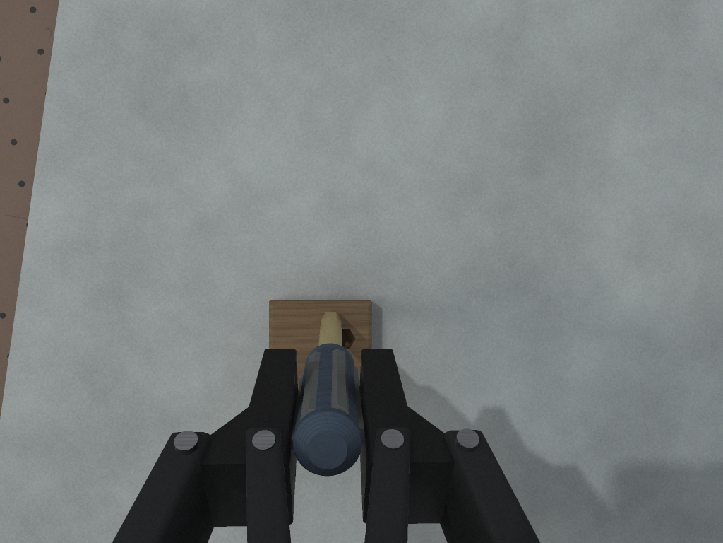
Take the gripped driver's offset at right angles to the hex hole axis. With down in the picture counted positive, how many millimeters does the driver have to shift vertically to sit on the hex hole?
7 mm
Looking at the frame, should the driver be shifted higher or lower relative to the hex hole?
Lower
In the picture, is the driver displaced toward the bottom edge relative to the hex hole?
No
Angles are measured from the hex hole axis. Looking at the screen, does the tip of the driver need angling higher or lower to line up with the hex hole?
Lower
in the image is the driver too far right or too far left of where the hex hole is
too far left
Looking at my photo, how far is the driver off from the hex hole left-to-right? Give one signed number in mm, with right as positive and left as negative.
-5 mm
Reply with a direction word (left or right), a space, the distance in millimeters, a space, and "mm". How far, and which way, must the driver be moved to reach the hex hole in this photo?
right 5 mm
